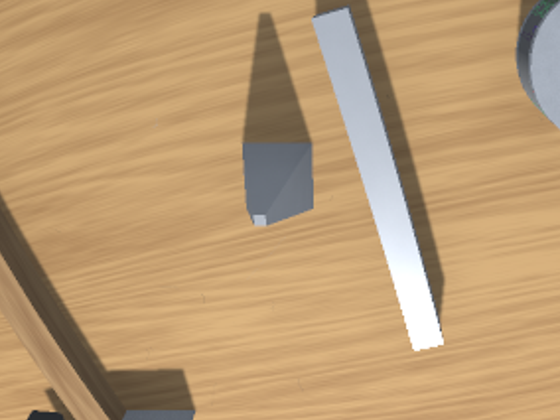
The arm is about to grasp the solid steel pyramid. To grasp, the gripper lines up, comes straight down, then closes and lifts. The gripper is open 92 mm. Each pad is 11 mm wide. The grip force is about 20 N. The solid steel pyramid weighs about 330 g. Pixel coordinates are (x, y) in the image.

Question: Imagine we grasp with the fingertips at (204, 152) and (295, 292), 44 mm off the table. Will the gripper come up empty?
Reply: Yes.
